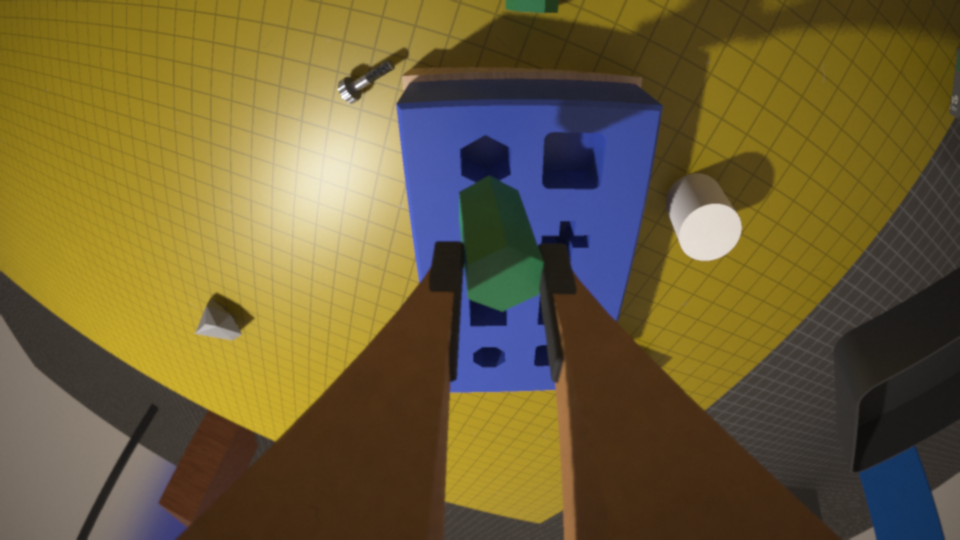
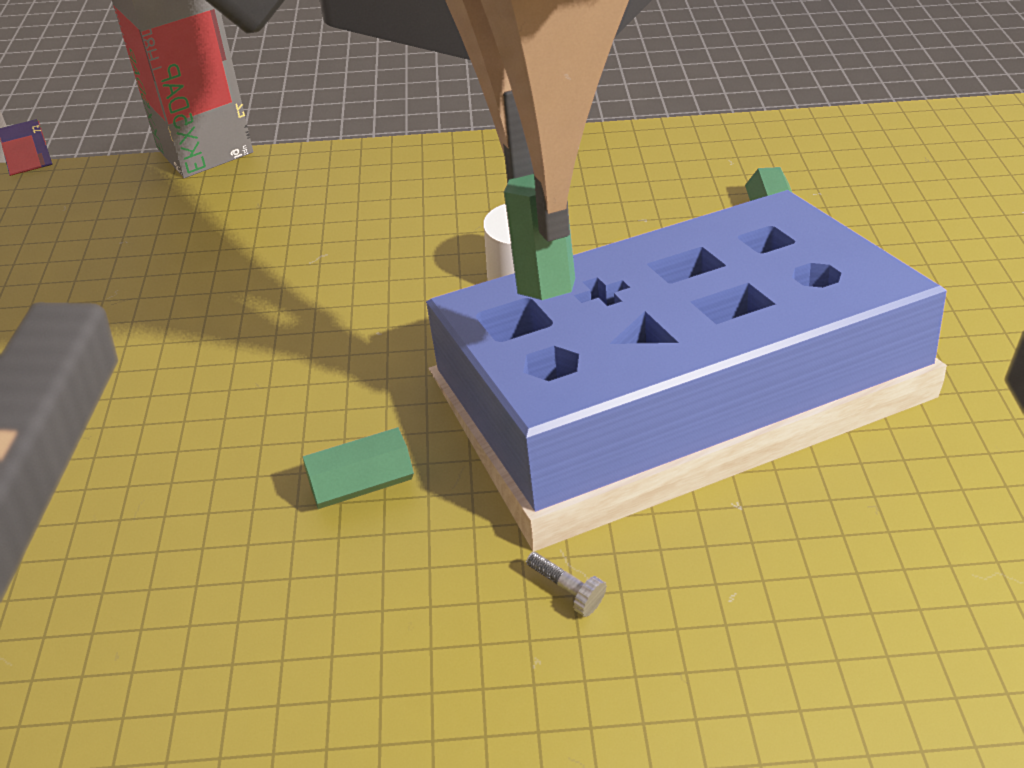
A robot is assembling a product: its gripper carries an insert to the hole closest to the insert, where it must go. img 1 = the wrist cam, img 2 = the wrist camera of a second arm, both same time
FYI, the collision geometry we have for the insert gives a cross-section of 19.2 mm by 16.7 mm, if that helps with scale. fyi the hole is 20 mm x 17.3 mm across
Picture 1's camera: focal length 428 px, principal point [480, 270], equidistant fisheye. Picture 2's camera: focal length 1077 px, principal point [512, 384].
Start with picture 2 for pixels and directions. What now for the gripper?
Swing the insert's rear end 5° toward the camera, pivoting on its tip. Roll it 3° counterclockwise, as seen from its rear end. Shift the insert 0.7 mm left and 0.6 mm toward the camera. Then guide it straight in.
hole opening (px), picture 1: [485, 162]
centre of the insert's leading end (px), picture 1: [488, 205]
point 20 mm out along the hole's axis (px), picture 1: [486, 189]
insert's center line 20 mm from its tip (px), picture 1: [497, 246]
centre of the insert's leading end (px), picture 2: [546, 286]
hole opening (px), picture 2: [551, 363]
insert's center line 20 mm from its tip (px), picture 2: [539, 225]
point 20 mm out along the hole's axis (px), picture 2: [546, 310]
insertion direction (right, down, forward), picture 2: [0.10, 0.80, 0.59]
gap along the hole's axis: 28.4 mm
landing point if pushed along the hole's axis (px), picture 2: [553, 361]
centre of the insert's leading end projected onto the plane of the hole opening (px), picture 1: [486, 164]
